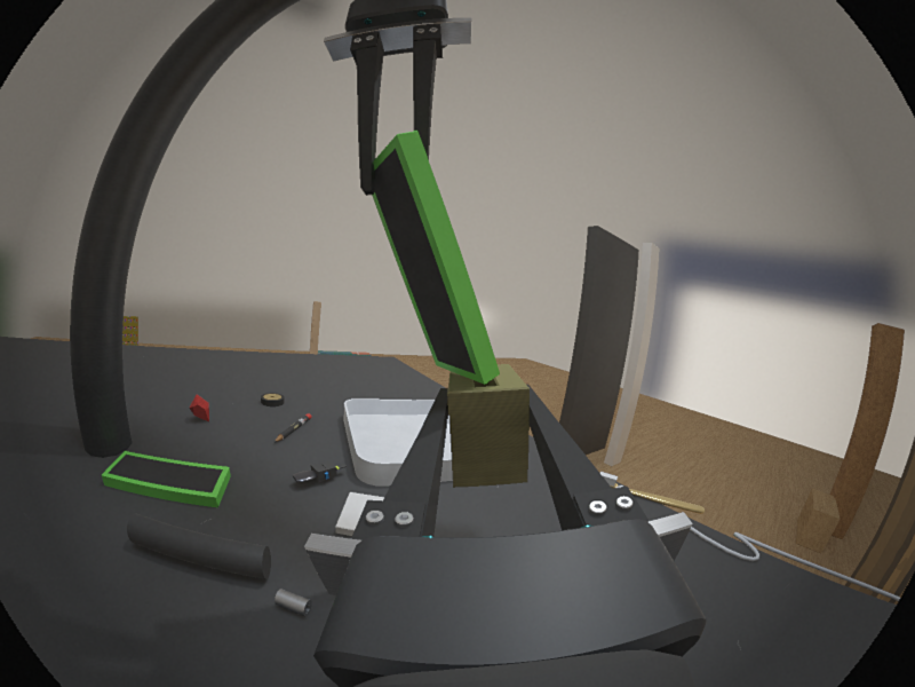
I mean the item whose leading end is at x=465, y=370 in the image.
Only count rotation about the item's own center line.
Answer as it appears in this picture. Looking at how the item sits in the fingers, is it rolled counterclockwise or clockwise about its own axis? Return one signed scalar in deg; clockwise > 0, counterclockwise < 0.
-33.5
